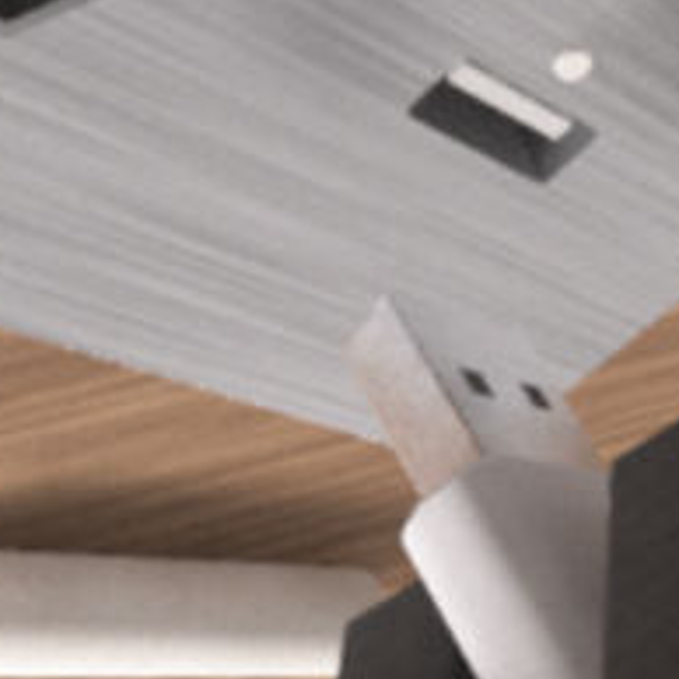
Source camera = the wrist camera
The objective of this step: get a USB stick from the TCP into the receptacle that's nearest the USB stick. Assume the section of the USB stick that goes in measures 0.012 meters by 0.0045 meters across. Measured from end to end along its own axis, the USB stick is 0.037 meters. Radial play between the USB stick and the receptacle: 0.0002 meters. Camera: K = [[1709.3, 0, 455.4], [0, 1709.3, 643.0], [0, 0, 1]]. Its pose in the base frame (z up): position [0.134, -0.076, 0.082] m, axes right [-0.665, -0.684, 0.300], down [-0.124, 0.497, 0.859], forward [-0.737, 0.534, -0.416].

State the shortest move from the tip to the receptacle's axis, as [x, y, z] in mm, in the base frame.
[-4.2, -7.2, 0.0]

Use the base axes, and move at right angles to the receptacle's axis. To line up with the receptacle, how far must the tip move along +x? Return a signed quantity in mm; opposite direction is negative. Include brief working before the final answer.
Move right ≈ 8.3 mm, along [-0.50, -0.87, 0.00]
Move to the far side ≈ 0.0 mm, along [-0.87, 0.50, 0.00]
x: 8.3 × -0.5 + 0.0 × -0.87 = -4.2 mm
So: -4.2

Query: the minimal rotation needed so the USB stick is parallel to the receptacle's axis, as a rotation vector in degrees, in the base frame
[-6, 7, 0]

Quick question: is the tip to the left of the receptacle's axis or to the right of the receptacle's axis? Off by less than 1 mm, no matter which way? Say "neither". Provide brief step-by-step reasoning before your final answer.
Tip at x=432, y=339, receptacle at x=506, y=123
Gap along the axis ≈ 11.7 mm
Pushed straight in, it lands at x=373, y=180
Its miss has a component of 144.3 px left
Scale that way ≈ 17.36 px/mm
Offset = 144.3 / 17.36 = 8.3 mm
So: Left

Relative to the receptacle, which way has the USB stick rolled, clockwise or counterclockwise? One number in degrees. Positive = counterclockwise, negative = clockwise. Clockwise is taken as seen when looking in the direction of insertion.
0

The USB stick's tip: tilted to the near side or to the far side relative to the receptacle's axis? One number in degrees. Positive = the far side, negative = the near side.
-3

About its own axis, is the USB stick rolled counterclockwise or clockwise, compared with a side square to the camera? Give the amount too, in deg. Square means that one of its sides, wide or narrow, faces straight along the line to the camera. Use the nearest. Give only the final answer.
27° counterclockwise

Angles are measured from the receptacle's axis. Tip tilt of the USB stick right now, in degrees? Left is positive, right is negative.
+9°

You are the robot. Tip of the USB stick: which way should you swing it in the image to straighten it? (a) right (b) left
a

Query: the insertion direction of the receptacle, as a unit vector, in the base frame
[0.00, 0.00, -1.00]

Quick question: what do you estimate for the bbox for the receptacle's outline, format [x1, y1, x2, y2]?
[403, 53, 602, 186]

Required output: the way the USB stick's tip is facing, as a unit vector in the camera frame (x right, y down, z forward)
[-0.45, -0.81, 0.38]

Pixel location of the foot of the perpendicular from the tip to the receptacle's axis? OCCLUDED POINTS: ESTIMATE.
x=572, y=280

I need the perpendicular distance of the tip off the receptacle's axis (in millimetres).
8.3
